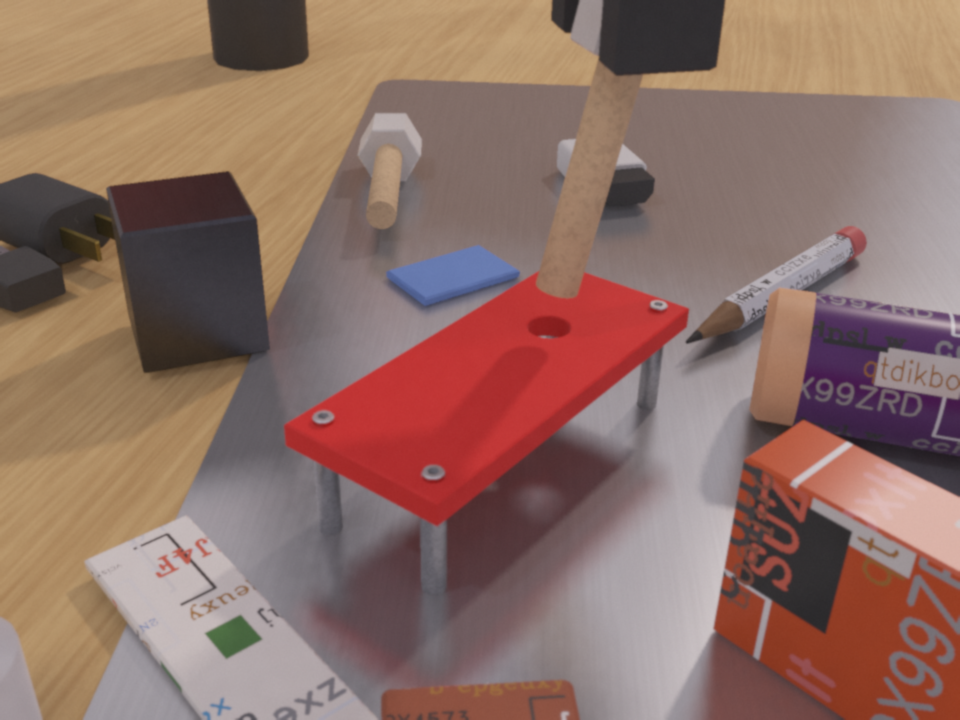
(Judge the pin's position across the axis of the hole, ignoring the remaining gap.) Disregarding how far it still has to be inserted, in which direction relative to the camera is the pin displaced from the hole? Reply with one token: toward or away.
toward

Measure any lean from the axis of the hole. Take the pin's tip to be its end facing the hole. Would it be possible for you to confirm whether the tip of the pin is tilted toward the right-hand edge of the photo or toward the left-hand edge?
It is tilted toward the left-hand edge.

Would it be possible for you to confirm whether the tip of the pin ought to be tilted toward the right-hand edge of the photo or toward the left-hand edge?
It ought to be tilted toward the right-hand edge.

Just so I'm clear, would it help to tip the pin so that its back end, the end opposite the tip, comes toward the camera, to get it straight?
Yes

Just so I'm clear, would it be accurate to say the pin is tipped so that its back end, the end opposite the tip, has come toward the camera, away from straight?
No

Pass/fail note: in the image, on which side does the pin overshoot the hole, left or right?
Right
